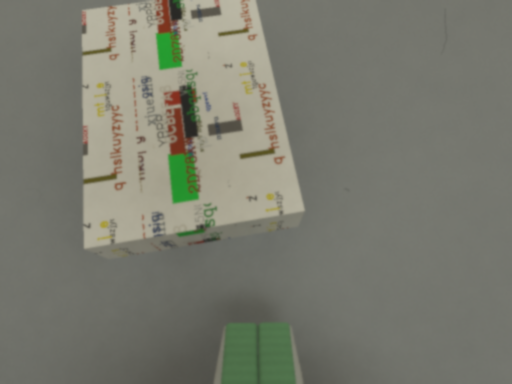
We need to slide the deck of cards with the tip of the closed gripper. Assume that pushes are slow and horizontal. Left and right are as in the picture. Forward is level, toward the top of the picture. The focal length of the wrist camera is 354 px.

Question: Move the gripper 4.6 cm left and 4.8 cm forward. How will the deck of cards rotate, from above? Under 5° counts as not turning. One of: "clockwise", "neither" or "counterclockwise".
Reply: clockwise

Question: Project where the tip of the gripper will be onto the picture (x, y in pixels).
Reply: (124, 194)

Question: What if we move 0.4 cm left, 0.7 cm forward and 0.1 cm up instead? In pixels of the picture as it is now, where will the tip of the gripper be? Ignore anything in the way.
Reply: (246, 320)

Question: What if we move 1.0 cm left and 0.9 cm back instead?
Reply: (224, 379)

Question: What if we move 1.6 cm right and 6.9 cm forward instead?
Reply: (301, 137)
